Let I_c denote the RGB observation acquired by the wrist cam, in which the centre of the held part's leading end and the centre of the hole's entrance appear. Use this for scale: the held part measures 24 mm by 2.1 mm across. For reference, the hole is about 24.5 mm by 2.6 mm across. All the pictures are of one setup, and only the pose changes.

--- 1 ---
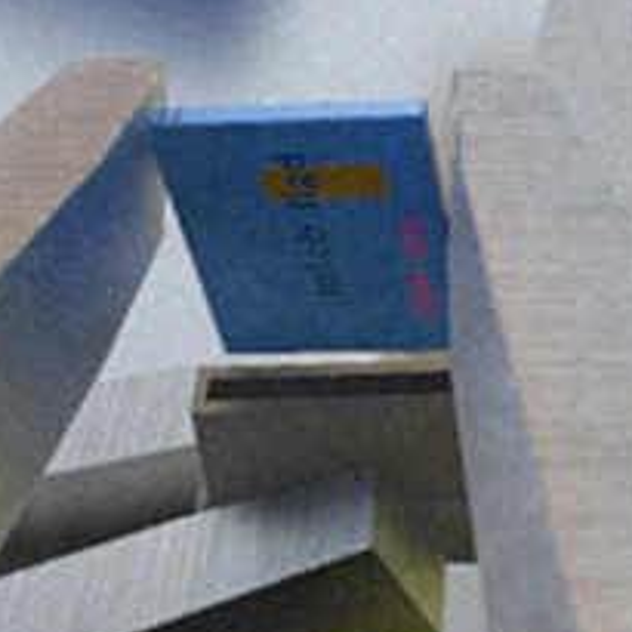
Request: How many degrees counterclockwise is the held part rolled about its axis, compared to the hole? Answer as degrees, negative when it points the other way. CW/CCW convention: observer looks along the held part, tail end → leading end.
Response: -4.7
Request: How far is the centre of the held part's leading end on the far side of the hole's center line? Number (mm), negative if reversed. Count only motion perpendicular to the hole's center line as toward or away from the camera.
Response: 2
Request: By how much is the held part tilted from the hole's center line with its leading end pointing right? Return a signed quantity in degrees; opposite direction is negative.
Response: 5.4

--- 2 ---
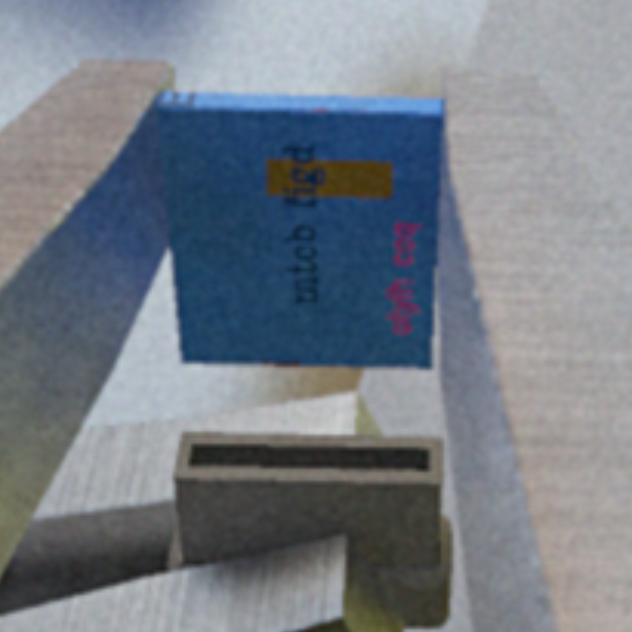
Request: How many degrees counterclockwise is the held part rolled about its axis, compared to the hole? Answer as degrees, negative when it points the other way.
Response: 0.0
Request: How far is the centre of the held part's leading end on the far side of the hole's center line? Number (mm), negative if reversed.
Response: 0
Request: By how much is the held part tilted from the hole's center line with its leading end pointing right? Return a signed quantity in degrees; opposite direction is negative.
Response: 0.0

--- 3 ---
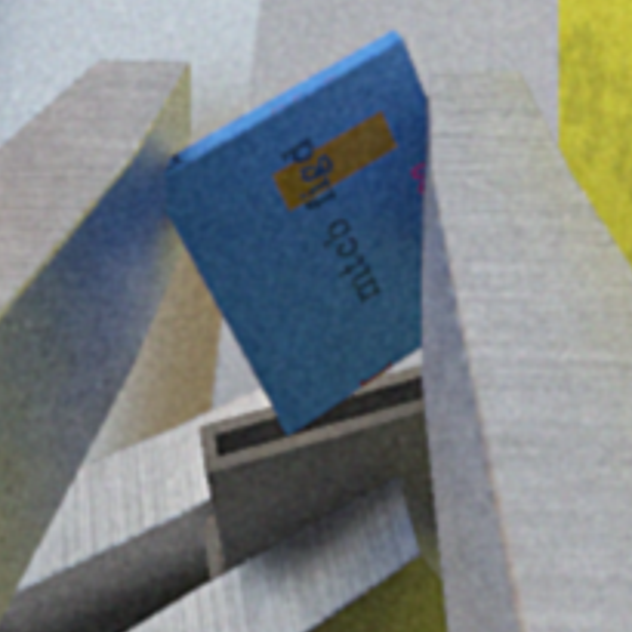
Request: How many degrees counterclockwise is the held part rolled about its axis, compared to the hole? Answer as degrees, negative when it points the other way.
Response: 11.2
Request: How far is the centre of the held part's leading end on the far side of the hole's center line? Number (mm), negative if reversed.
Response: 1
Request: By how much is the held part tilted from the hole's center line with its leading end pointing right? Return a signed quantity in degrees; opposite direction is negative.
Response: 14.4

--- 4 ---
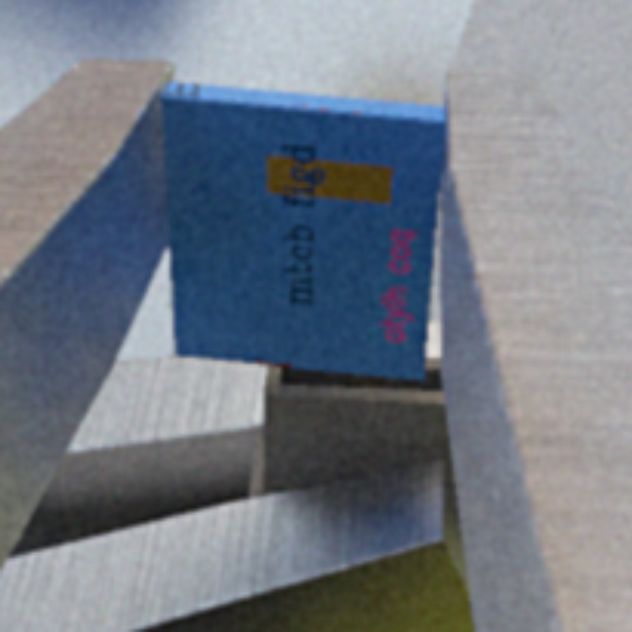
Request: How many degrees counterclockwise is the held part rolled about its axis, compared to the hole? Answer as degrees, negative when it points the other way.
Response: -3.7
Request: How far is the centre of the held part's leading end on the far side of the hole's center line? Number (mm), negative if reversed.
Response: -1
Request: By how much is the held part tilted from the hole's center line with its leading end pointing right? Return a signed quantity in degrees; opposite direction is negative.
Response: 0.0

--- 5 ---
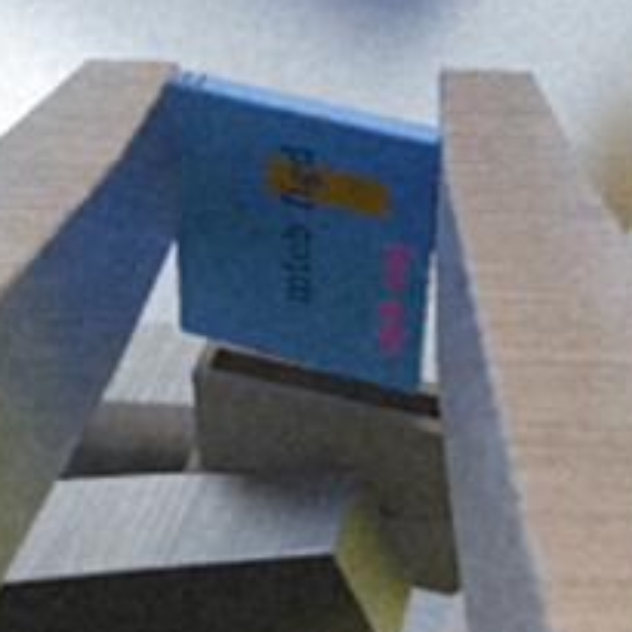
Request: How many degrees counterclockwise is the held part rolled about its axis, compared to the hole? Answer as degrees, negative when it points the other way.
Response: -0.9
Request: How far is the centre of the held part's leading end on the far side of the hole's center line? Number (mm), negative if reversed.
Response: 1
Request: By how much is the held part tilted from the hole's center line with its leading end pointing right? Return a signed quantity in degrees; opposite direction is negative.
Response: -1.8

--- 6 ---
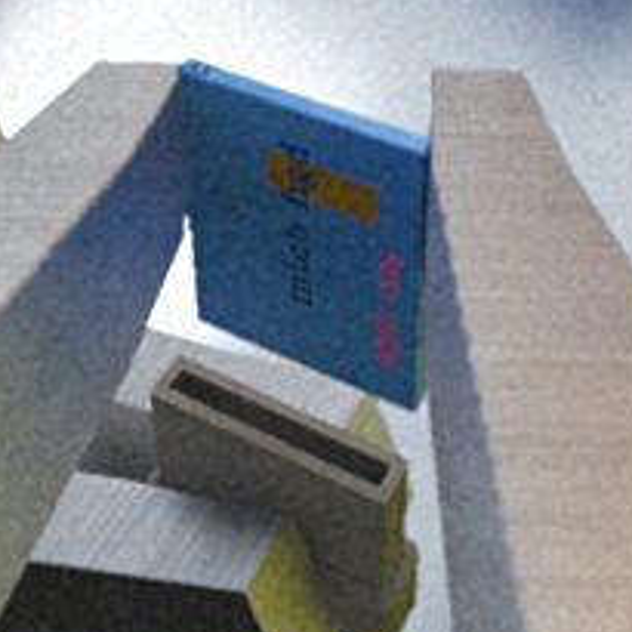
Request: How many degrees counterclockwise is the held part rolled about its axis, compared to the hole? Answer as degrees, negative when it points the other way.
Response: 0.4
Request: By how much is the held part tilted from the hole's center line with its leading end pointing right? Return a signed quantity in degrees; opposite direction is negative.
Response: 0.5

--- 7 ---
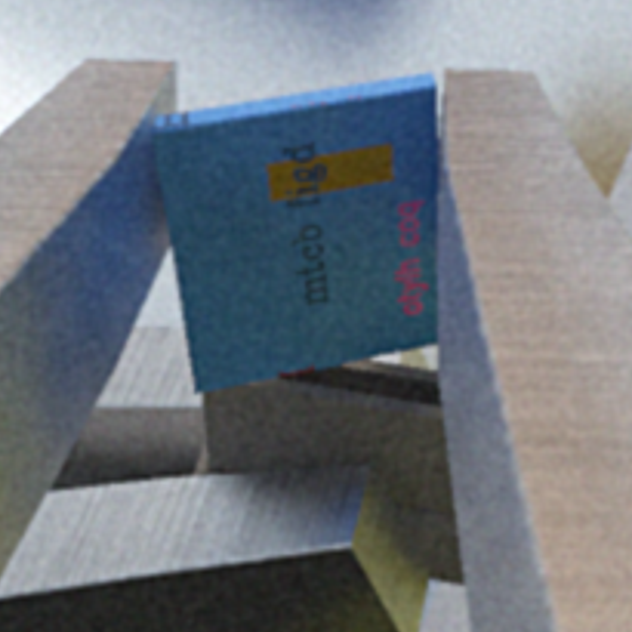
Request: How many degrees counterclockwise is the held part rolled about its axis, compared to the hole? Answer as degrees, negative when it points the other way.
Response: 23.2
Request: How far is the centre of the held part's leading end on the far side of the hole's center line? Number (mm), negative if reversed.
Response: 1
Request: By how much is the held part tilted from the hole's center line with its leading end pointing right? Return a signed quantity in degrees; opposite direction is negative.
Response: 2.5
